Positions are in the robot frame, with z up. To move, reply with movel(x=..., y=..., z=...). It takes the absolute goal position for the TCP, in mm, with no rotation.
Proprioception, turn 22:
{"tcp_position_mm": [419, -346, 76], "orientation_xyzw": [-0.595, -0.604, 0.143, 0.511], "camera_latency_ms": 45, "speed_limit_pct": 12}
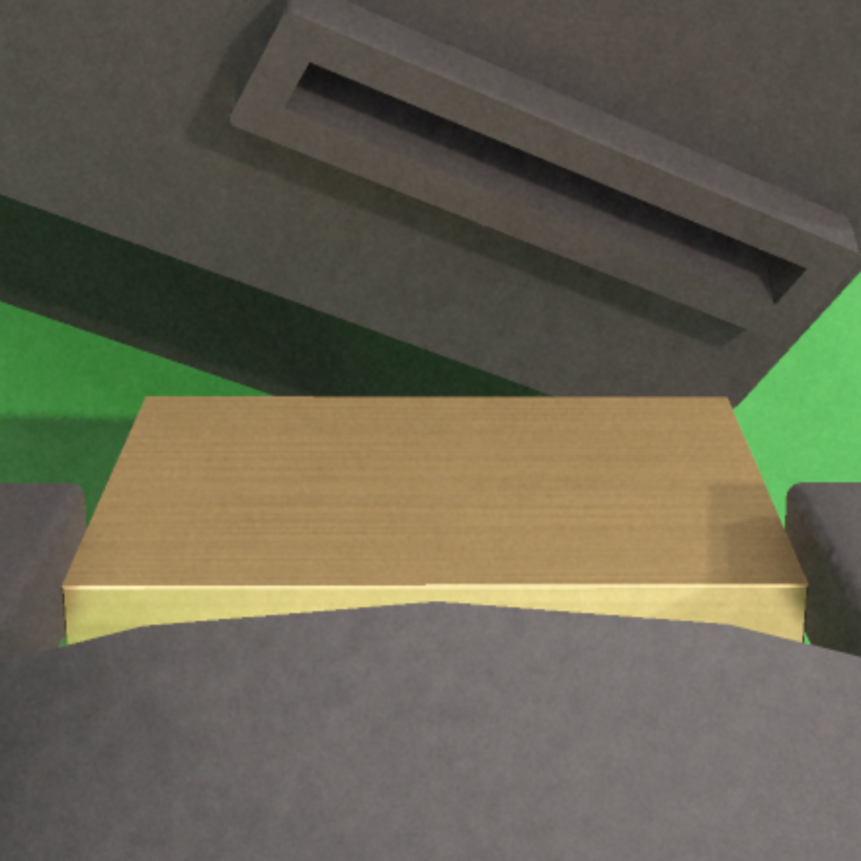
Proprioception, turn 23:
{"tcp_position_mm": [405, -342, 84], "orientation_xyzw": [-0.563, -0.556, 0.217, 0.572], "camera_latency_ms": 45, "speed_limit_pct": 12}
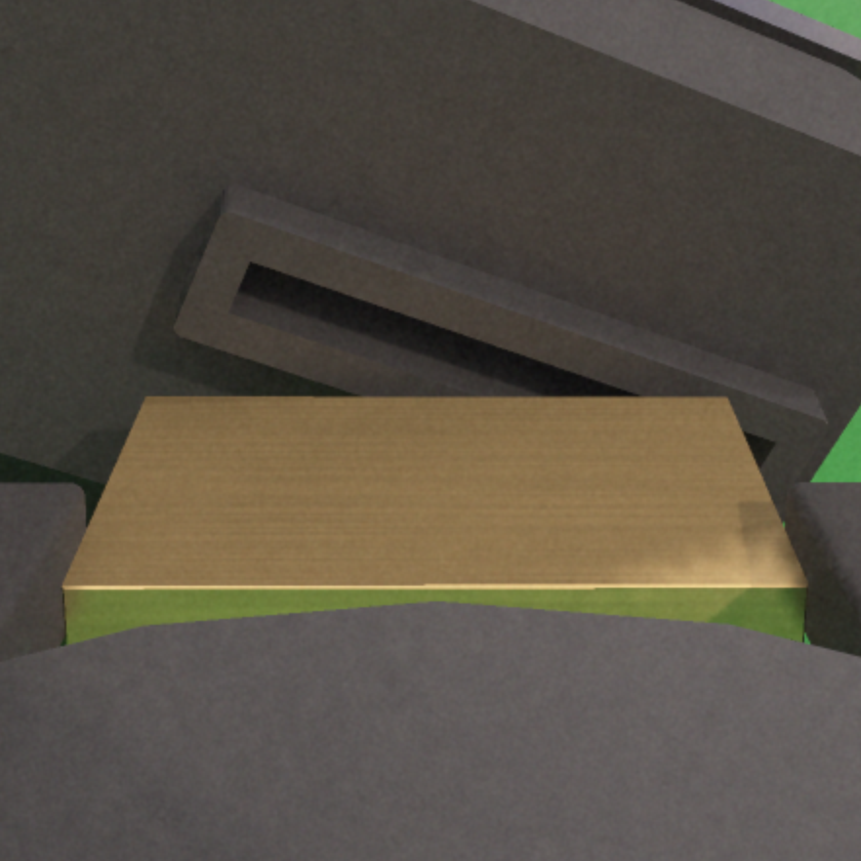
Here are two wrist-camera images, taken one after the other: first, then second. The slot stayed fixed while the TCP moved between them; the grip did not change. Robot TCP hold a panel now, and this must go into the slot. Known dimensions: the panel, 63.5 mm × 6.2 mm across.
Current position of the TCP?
[405, -342, 84]
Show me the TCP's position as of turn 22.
[419, -346, 76]
